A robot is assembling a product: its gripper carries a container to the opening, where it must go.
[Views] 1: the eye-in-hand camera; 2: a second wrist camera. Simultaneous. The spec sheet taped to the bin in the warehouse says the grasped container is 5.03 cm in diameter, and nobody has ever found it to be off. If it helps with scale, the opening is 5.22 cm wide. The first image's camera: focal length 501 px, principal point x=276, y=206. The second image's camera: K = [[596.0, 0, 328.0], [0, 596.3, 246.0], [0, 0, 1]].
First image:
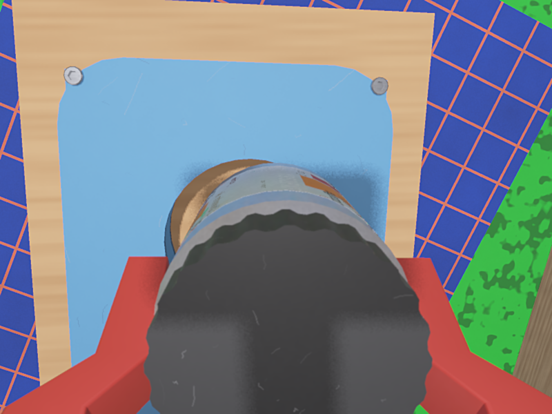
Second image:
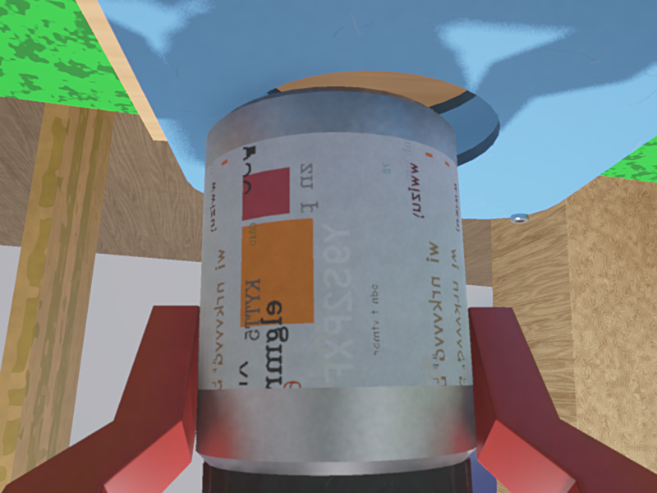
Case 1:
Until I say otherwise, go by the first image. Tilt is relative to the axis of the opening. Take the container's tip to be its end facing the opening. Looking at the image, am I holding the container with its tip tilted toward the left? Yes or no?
No
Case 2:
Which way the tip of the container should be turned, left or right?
It should be turned to the left.
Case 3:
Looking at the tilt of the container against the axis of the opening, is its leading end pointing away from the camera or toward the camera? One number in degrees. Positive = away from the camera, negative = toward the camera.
0.8
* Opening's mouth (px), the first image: x=249, y=242
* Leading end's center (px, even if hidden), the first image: x=275, y=242
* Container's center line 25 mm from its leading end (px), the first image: x=278, y=269
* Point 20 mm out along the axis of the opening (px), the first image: x=252, y=262
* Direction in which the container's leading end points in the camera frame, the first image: [-0.03, -0.20, 0.98]
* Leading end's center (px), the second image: x=330, y=141
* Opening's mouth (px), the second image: x=369, y=136
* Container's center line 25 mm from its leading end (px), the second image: x=332, y=260
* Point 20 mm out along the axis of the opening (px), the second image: x=366, y=229
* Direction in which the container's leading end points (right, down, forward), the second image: [-0.02, -0.97, 0.23]
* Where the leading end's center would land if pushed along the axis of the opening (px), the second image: x=330, y=134
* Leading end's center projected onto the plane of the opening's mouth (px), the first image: x=274, y=241
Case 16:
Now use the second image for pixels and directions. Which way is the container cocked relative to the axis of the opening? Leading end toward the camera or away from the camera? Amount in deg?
Toward, 0.3 degrees
